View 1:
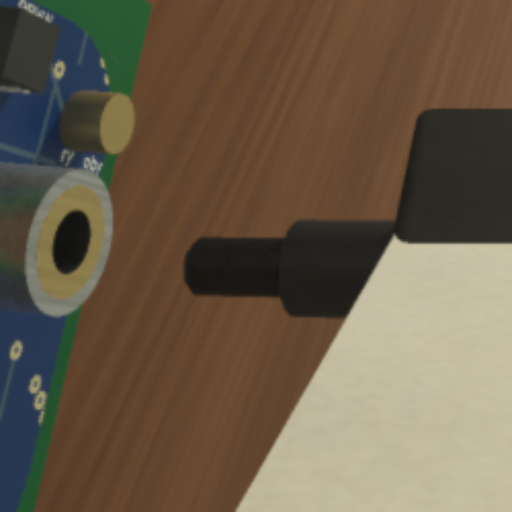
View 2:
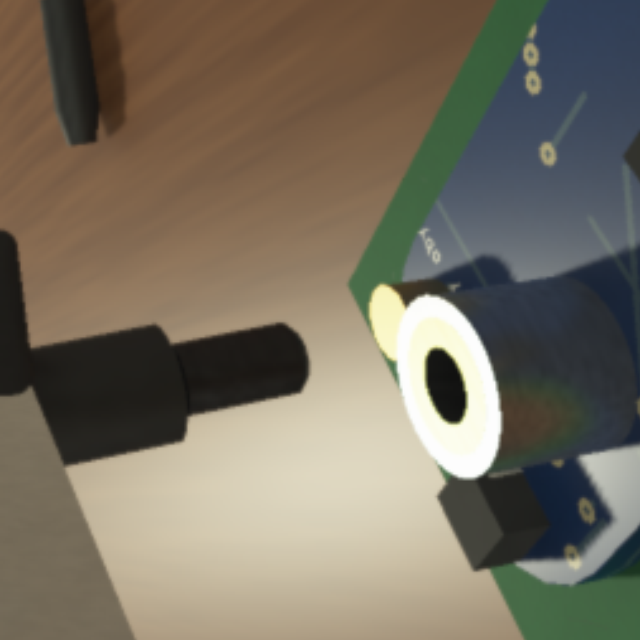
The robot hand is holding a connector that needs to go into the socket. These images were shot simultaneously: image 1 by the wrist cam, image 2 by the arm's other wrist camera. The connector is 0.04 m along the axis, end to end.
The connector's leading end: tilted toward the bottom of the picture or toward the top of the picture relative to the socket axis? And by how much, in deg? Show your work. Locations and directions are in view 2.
Leading end at (299, 355)
20 mm back along its center line: (53, 405)
If it were straight, that would be at (56, 395)
The difference has a component of 9.0 px toward the bottom of the picture
At about 13.93 px/mm, that's 9.0 / 13.93 = 0.6 mm
Its tail end leans asin(0.6 / 20) = 2° that way, so its leading end points toward the top of the picture
Answer: Up, 2 degrees

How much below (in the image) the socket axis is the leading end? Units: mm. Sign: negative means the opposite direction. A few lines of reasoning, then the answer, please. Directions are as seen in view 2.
Leading end at (299, 355), socket at (445, 385)
Gap along the axis ≈ 11.2 mm
Pushed straight in, it lands at (425, 335)
Its miss has a component of 53.4 px toward the top of the picture
Scale that way ≈ 13.32 px/mm
Offset = 53.4 / 13.32 = 4.0 mm
Answer: -4.0

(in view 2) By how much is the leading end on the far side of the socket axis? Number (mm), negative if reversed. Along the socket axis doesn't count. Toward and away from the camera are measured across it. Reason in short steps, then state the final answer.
View 2: leading end at (299, 355), socket at (445, 385)
View 1: leading end at (192, 266), socket at (71, 241)
Let g be the gap along the axis, d the offset away from view 2's camera, and s the offset downward in view 2
s ≈ -4.0 mm
In view 2 it looks 10.2 mm out along the axis: 0.86 g + 0.5 d + 0.01 s = 10.2
In view 1 it looks 1.1 mm across the axis (down is positive): -0.86 d - 0.51 s = 1.1
Solving: g = 11.3 mm, d = 1.1 mm
Answer: +1.1

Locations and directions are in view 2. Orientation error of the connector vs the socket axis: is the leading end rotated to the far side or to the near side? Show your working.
If it were straight, the connector would be seen about 65° from end-on
It's seen about 69° from end-on
Its tail end leans 69 - 65 = 4° to the far side, so its leading end points to the near side
Answer: Near side
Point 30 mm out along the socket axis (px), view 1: (359, 271)
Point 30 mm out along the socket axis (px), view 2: (85, 448)
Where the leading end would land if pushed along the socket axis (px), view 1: (92, 255)
